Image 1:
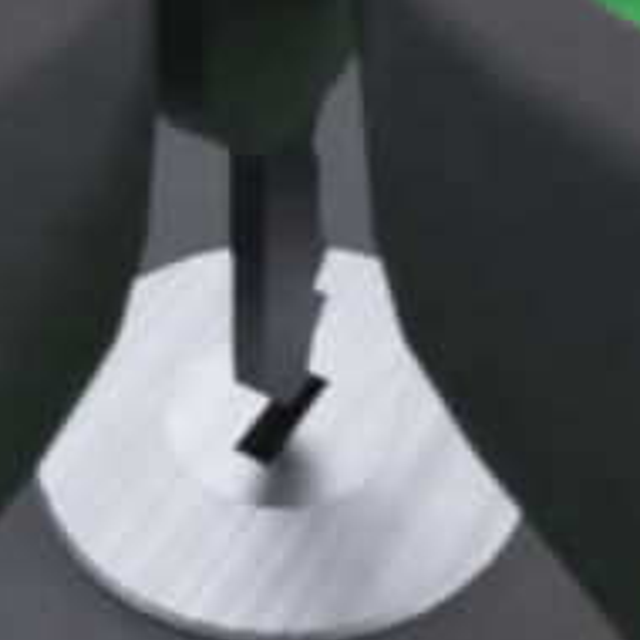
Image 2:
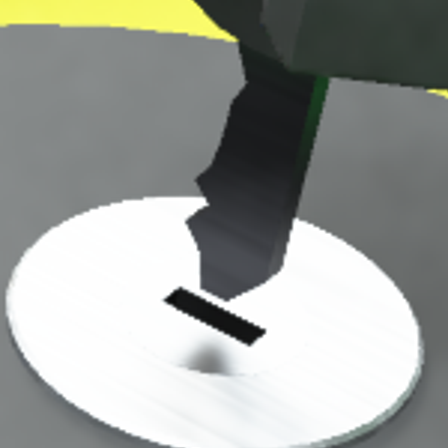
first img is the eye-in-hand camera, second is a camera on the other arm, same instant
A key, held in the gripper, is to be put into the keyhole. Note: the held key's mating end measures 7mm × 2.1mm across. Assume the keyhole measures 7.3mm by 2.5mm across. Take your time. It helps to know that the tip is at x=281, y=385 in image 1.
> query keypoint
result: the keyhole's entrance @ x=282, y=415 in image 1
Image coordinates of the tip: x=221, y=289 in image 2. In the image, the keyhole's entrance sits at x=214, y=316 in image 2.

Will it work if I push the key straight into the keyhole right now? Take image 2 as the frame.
Yes. It's lined up and straight, so push it straight in.
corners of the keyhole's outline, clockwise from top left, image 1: x=295, y=364, x=332, y=381, x=267, y=468, x=230, y=450
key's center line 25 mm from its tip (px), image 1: x=284, y=24
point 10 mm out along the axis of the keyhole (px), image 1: x=283, y=288
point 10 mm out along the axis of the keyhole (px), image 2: x=241, y=201
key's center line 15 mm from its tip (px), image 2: x=263, y=111
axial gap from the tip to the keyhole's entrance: 2.5 mm
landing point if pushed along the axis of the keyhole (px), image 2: x=214, y=317
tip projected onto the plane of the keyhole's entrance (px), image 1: x=281, y=415
